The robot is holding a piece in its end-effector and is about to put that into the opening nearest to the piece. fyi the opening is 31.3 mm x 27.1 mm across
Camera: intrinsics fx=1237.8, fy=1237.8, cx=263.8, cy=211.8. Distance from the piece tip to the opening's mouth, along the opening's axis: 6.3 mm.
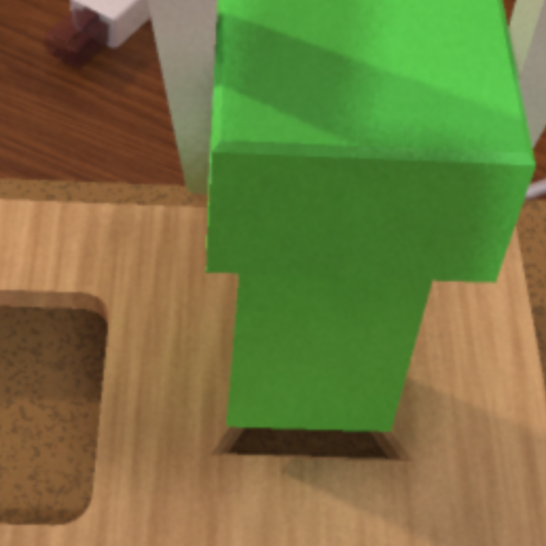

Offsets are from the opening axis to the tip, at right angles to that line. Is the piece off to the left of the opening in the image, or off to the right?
It's off to the left.
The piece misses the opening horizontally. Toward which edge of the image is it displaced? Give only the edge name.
left
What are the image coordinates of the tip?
(307, 388)
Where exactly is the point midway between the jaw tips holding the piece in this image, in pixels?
(342, 180)
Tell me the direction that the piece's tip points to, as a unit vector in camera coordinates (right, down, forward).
[-0.07, 0.65, 0.76]
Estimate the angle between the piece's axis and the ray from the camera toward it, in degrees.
33.1
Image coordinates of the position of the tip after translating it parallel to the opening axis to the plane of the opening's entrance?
(304, 407)
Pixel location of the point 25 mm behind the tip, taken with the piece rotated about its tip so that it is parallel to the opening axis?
(322, 301)
